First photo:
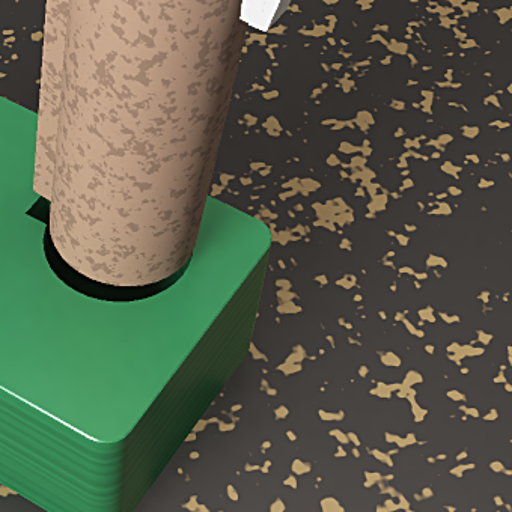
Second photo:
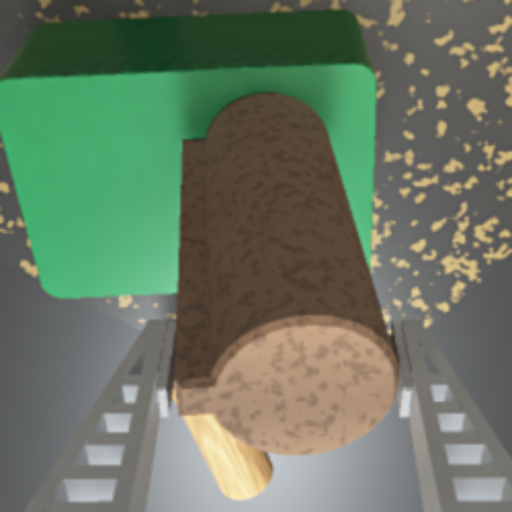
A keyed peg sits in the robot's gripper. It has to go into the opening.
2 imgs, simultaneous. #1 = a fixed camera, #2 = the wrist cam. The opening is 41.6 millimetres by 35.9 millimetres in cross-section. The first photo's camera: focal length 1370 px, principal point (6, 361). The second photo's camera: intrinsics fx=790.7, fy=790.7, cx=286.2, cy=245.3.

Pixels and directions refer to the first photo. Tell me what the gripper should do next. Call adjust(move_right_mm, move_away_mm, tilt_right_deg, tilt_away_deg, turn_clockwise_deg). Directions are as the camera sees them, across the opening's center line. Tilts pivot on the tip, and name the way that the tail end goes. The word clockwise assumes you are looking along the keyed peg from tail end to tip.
adjust(-0.9, -1.7, -3, 2, -2)
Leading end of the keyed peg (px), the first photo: (122, 229)
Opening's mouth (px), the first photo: (118, 242)
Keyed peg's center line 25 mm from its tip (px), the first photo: (134, 159)
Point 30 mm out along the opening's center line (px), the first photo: (123, 155)
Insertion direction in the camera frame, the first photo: [0.03, 0.57, 0.82]
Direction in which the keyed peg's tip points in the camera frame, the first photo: [-0.03, 0.54, 0.84]
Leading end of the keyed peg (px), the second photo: (267, 149)
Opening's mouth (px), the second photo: (267, 151)
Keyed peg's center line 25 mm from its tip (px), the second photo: (274, 196)
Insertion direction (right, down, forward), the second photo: [-0.03, -0.57, 0.82]
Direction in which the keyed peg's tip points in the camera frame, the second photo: [-0.09, -0.57, 0.82]
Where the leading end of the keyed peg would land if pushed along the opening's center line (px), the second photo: (267, 145)
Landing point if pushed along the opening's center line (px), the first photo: (122, 236)

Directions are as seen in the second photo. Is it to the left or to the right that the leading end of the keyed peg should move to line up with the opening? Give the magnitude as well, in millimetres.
0 mm
